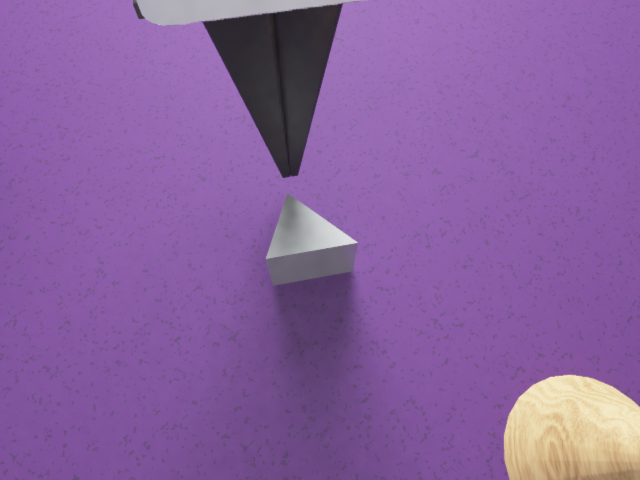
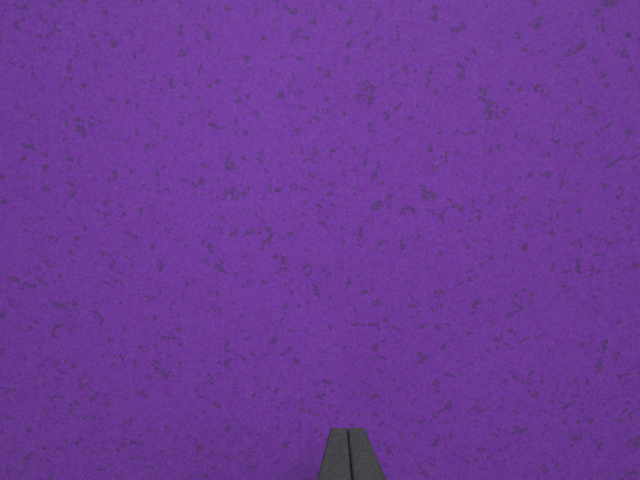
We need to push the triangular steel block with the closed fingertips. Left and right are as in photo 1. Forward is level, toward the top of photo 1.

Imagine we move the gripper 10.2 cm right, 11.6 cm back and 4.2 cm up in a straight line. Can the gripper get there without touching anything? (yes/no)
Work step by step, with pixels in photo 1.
Path of the gripper's tip: [288, 166] to [557, 369]
Height above the table: 1.6 cm to 5.8 cm
Nothing is in the way.
Answer: yes
